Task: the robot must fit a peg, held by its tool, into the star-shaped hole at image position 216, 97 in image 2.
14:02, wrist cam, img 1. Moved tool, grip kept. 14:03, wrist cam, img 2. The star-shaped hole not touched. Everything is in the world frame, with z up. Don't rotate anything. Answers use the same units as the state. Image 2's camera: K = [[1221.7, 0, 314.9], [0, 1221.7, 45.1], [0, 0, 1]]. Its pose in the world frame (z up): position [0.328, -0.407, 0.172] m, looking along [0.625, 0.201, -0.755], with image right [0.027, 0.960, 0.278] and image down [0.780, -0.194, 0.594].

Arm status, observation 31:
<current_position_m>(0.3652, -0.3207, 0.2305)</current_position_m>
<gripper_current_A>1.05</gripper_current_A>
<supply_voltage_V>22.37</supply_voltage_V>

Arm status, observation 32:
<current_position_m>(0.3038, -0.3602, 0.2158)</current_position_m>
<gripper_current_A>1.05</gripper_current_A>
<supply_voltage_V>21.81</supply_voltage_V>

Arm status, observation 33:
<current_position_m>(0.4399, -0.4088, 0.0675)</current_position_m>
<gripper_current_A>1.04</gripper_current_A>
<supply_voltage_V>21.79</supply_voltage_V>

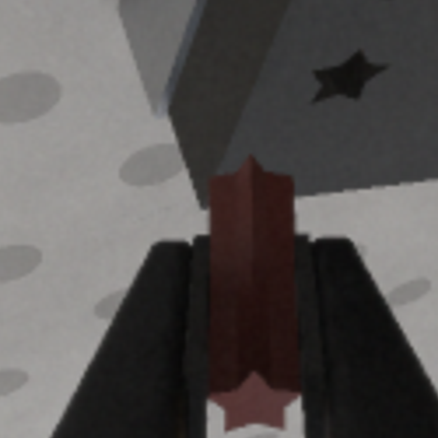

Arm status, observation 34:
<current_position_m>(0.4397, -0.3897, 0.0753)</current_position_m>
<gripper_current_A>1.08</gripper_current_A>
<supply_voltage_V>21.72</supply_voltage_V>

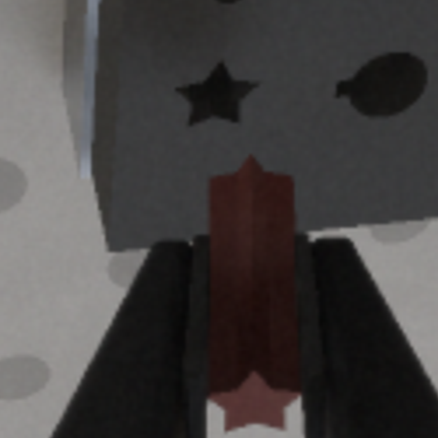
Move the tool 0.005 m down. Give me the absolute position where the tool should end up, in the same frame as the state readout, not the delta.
(0.4397, -0.3897, 0.0703)
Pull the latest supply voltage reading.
21.72 V
